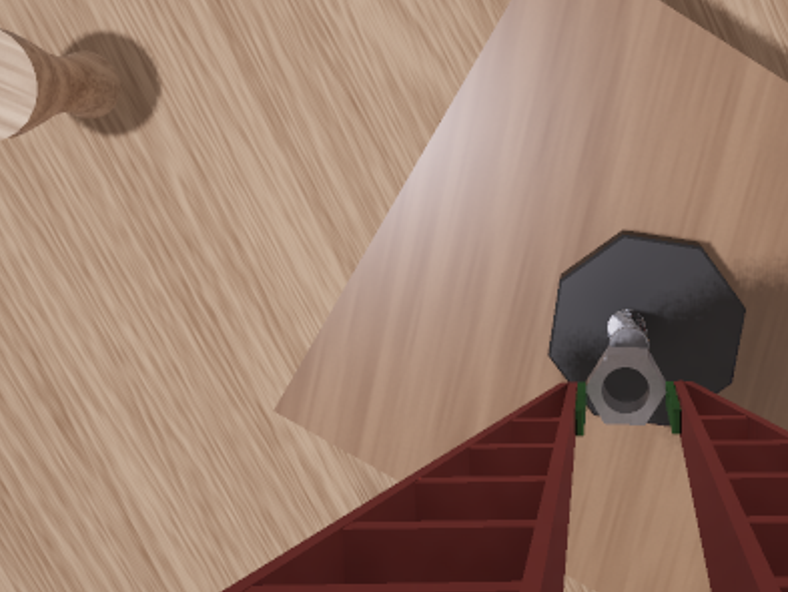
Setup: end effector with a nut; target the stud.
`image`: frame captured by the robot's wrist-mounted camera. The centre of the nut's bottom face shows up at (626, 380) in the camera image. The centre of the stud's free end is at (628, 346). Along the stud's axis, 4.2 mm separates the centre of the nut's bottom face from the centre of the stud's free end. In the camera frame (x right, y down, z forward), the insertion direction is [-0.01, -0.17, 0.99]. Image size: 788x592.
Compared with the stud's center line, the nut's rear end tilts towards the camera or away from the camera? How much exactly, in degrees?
2° towards
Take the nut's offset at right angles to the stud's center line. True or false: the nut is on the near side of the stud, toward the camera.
False
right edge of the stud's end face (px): (648, 344)
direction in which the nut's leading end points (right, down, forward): [0.04, -0.13, 0.99]
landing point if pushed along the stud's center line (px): (626, 373)
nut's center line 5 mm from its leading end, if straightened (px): (627, 388)
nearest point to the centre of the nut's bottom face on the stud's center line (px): (629, 352)
